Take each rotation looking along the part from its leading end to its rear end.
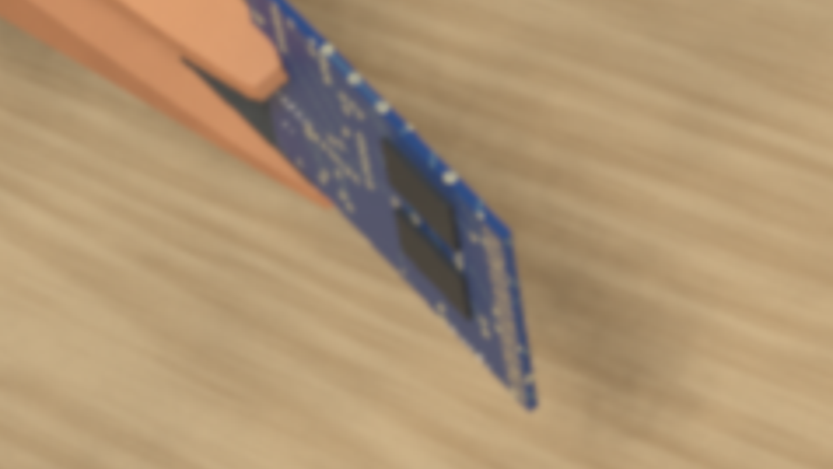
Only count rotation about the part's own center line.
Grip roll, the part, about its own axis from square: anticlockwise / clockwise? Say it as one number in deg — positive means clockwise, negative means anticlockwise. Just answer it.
12.5
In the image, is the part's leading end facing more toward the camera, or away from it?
toward
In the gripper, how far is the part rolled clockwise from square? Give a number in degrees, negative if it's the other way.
12.5
